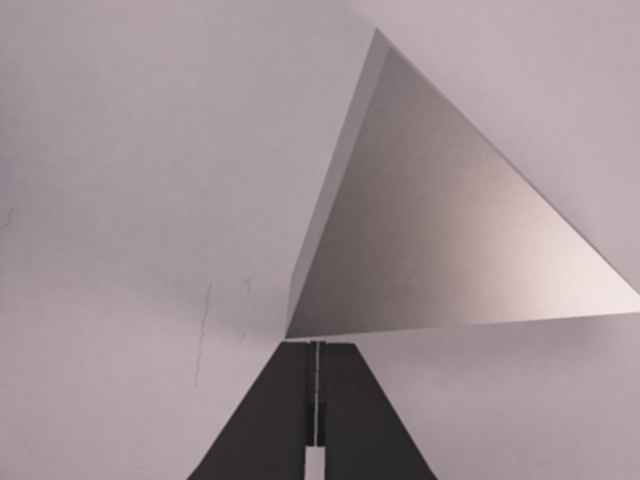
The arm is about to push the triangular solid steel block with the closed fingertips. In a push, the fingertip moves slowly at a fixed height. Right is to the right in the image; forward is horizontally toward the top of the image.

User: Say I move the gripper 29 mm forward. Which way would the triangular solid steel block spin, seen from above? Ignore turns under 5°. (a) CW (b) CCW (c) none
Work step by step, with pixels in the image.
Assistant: The push goes from (317, 363) to (318, 247).
In the image, it goes mostly up.
The center of mass is at (432, 223). Projected to the push's height, it's at (430, 217).
The push's line passes left of the center of mass.
Pushing up, left of the center of mass, turns it clockwise.
Answer: a

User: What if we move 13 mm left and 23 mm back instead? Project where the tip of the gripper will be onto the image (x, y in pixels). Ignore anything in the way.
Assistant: (261, 433)

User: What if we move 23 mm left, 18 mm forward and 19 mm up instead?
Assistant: (164, 370)

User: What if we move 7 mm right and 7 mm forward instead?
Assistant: (353, 339)
